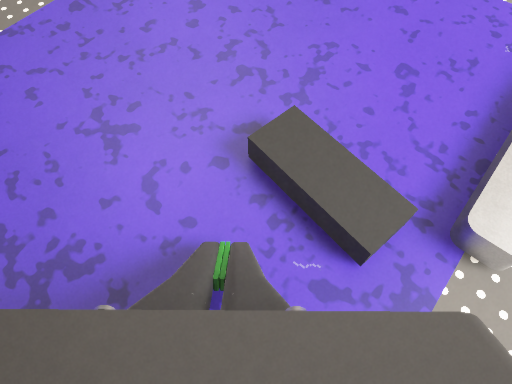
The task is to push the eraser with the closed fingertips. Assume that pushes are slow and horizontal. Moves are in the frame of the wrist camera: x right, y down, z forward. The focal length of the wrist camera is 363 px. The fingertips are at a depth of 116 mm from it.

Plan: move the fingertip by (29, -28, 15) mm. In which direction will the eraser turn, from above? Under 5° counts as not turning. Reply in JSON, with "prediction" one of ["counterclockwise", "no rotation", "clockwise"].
{"prediction": "clockwise"}

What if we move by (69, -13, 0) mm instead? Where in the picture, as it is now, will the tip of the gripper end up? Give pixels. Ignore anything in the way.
(440, 206)

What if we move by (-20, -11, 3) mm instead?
(164, 212)

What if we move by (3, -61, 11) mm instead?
(237, 69)
